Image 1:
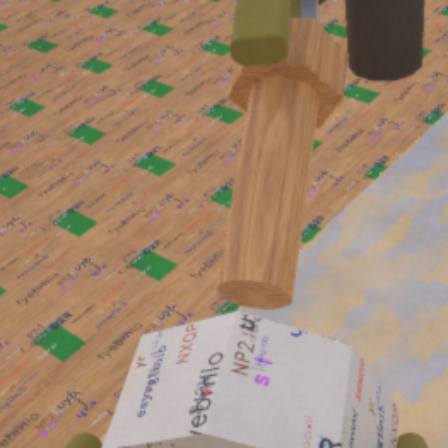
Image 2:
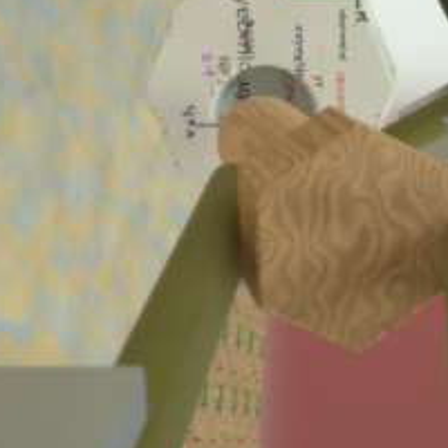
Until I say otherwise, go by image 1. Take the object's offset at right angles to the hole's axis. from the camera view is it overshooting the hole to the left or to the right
to the left
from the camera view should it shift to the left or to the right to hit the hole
to the right
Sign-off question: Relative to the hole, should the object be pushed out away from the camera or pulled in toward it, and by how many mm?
Out away from the camera, 3.8 mm
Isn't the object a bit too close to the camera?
Yes
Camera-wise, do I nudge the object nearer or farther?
farther
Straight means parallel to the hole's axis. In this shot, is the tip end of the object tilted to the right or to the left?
It's tilted to the right.
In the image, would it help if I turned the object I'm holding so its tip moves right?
No
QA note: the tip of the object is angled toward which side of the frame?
Right
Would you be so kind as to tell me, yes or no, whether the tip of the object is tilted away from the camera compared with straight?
Yes
